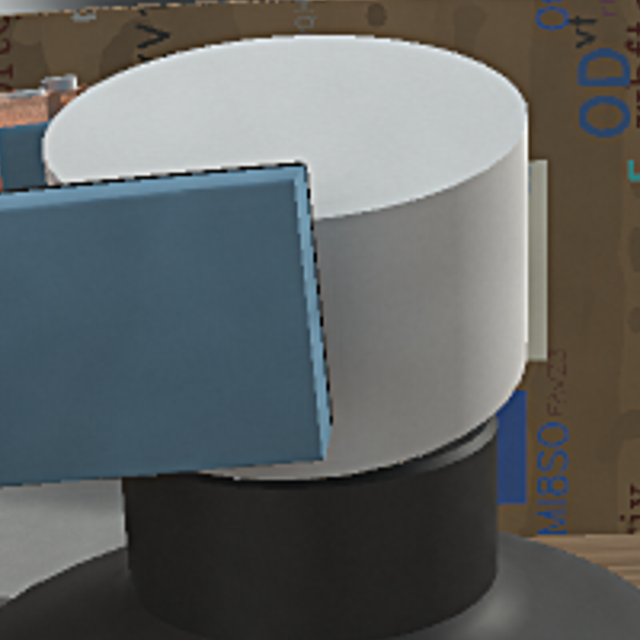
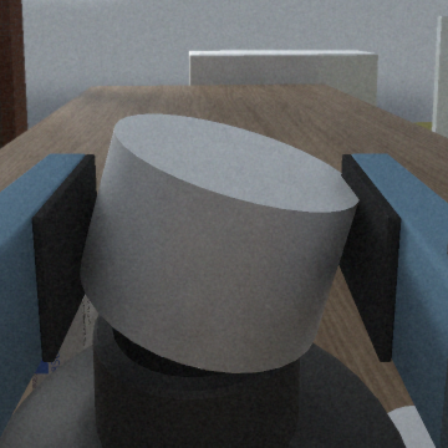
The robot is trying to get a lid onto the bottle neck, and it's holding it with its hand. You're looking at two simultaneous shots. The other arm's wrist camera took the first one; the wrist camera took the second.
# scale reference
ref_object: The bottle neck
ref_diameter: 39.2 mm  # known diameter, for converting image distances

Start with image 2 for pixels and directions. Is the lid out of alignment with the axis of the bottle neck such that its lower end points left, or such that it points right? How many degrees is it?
left, 15°
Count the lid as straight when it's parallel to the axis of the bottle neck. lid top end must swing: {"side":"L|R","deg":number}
{"side":"L","deg":15}
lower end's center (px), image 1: (302, 352)
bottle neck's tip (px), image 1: (307, 416)
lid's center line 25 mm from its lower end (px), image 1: (284, 124)
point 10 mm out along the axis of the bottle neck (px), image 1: (303, 322)
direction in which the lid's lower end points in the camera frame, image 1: [0.06, 0.82, 0.58]
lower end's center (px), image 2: (200, 281)
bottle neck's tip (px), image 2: (197, 314)
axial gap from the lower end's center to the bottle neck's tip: 7 mm
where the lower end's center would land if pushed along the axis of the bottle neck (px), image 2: (200, 315)
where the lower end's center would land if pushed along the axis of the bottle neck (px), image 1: (304, 417)
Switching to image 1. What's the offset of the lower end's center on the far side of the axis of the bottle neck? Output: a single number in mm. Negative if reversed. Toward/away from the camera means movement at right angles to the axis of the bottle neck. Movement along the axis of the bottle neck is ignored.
-1
